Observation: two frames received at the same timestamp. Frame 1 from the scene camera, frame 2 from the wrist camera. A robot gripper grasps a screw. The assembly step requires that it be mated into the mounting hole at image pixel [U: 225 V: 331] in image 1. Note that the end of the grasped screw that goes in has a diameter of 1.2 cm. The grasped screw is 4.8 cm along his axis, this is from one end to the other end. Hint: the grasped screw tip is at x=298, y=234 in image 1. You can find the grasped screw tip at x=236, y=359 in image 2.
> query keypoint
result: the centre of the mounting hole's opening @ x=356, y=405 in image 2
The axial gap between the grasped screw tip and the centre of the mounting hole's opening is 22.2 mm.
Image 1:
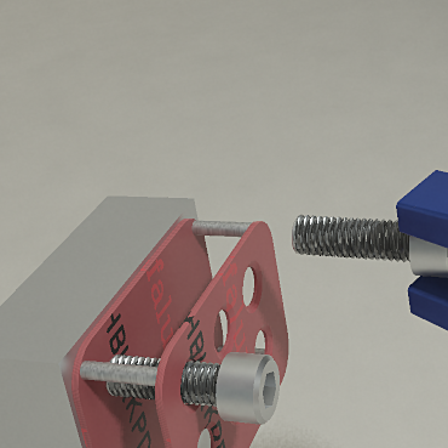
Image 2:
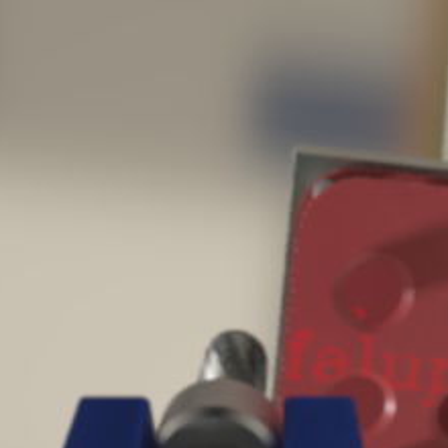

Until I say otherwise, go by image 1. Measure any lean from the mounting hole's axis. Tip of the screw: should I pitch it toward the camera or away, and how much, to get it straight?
Toward, 2°
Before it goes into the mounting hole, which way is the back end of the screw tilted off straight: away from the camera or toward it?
The back end is tilted 2° toward the camera.
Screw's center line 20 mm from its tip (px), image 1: x=363, y=238
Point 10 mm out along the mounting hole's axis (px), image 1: x=256, y=333
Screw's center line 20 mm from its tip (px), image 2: x=229, y=398
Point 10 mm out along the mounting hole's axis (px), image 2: x=360, y=421
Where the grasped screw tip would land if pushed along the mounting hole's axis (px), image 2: x=243, y=328
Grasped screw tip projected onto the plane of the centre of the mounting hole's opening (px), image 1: x=228, y=231
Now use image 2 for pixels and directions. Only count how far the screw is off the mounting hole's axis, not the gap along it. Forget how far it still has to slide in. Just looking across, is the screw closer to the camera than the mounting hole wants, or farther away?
closer
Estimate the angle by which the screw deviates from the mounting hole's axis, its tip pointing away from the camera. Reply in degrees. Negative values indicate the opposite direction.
-2
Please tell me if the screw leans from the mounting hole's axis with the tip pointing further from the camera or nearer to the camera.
Nearer
